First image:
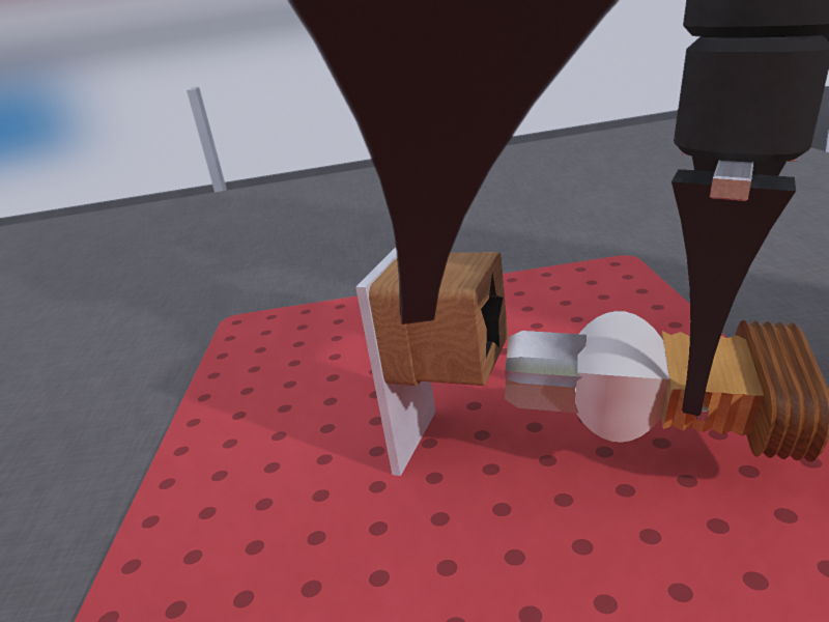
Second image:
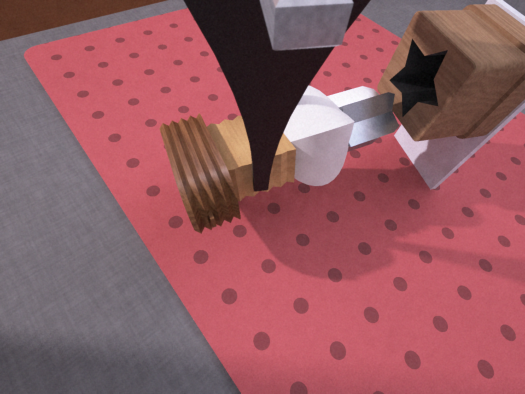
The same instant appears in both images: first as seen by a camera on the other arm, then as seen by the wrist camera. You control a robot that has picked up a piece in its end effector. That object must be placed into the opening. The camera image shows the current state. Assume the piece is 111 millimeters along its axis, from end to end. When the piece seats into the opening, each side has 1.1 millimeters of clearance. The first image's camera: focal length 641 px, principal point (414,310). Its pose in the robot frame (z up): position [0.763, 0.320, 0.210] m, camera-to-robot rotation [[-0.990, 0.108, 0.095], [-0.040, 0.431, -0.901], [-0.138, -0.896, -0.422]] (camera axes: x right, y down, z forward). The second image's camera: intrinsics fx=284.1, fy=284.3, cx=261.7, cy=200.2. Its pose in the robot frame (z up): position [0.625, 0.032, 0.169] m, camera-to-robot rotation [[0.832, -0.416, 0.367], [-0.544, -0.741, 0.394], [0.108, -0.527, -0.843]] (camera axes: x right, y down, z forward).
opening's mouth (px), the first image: (492,317)
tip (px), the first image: (507,367)
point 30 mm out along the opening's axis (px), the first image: (568,319)
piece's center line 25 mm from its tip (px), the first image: (569,371)
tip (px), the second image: (382,112)
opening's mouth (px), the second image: (416,79)
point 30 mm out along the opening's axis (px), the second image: (359,84)
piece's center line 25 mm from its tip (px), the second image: (341,124)
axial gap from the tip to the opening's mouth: 5.0 mm
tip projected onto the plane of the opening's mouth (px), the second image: (390,111)
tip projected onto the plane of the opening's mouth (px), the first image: (495,366)
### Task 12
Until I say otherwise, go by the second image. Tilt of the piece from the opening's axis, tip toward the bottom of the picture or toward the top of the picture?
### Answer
up
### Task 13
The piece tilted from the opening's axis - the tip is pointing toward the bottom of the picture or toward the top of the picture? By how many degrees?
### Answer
up, 9°
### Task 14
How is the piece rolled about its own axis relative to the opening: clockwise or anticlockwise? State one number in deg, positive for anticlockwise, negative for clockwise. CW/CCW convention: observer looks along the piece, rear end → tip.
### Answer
10
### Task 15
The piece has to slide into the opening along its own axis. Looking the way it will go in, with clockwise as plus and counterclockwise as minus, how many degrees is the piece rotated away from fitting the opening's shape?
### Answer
-10°
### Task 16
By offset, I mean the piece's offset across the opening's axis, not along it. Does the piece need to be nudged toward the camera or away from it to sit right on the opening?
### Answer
Toward it
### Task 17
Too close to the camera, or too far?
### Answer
Too far.
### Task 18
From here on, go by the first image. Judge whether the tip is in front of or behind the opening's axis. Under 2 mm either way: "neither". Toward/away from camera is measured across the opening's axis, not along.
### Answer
behind
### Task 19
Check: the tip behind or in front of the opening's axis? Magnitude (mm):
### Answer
behind, 7.7 mm
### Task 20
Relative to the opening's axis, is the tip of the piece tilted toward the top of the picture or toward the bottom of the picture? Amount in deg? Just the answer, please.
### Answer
up, 1°
